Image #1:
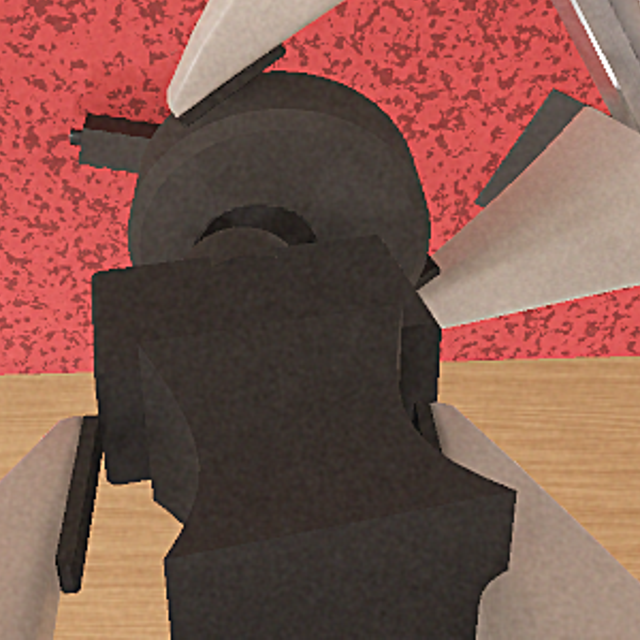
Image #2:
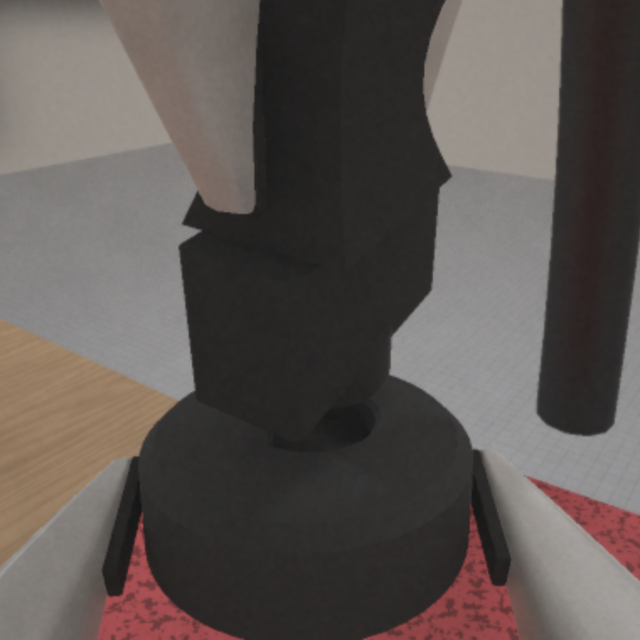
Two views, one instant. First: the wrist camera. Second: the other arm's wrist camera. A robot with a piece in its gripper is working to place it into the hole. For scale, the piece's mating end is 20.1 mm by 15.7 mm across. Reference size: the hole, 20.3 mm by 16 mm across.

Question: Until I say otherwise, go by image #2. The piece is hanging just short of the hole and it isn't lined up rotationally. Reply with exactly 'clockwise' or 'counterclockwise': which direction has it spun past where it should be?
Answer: clockwise
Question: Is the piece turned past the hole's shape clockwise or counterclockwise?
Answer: clockwise
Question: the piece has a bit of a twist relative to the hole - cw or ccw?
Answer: cw
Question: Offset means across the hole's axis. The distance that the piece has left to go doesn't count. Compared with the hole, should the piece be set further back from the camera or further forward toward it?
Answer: Further forward
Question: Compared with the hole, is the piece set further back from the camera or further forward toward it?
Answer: Further back
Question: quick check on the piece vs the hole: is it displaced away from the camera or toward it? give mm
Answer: away from the camera, 3 mm
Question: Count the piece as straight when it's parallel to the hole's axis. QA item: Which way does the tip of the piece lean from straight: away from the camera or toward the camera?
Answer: The tip leans 13° away from the camera.
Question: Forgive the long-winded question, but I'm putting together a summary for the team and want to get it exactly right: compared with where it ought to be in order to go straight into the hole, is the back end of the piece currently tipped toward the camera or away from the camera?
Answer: Toward
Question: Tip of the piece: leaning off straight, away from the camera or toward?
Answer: Away
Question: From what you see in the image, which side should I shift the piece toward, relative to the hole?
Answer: The left
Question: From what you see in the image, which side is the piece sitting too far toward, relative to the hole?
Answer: The right
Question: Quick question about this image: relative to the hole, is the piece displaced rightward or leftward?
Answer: It's displaced rightward.
